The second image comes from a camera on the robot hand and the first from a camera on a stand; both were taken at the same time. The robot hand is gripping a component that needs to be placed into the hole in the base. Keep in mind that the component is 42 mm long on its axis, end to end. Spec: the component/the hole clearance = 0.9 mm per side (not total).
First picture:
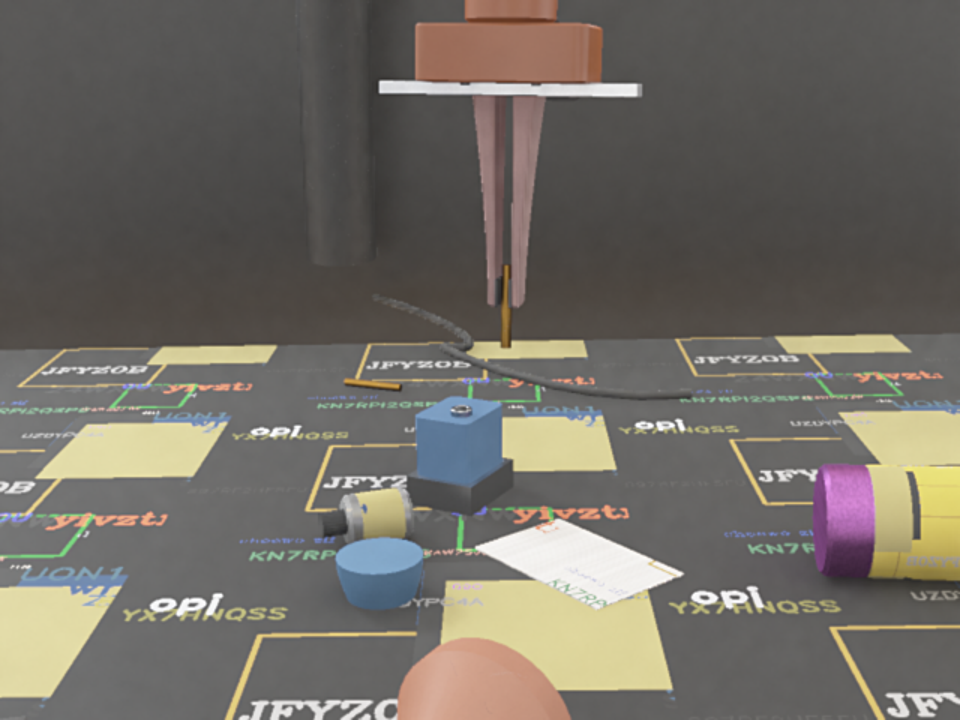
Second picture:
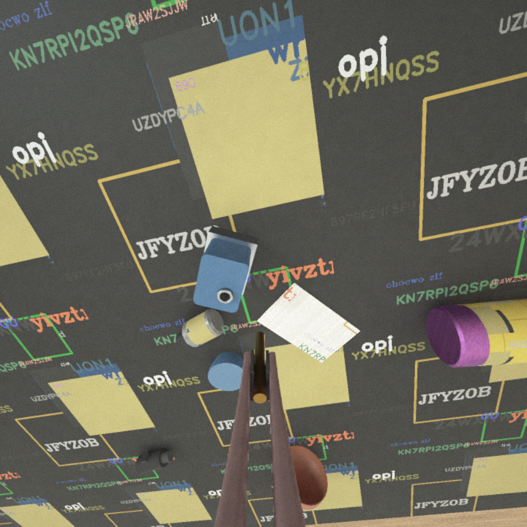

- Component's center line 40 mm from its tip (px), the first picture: [507, 269]
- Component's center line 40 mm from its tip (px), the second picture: [259, 393]
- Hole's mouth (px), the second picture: [224, 297]
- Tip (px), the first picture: [505, 347]
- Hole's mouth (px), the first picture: [461, 408]
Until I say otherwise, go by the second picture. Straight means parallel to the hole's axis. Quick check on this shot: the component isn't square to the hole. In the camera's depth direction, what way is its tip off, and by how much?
Away from the camera, 3°
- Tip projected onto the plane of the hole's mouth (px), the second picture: [260, 301]
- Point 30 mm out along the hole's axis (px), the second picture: [217, 324]
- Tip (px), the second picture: [259, 335]
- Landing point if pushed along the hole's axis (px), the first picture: [507, 412]
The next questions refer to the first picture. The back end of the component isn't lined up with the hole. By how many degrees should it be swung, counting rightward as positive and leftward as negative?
-2°
